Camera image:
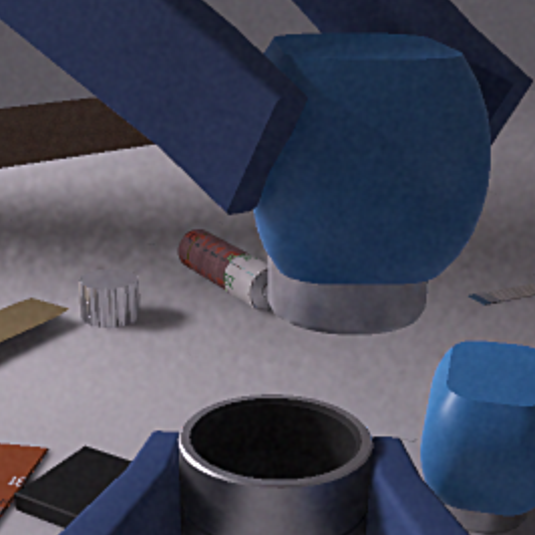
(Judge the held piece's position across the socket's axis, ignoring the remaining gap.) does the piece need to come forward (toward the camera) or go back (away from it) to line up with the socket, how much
forward, 14.2 mm
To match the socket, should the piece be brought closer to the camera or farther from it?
Closer
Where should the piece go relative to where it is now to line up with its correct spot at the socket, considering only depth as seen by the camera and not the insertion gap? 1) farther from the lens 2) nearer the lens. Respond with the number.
2
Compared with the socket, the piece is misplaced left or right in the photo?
Right
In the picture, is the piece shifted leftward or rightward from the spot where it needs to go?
It's shifted rightward.
